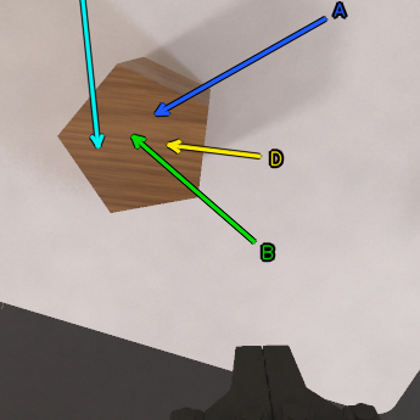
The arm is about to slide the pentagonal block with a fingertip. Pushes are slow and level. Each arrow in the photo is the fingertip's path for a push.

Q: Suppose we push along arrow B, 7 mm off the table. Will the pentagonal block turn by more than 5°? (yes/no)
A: yes
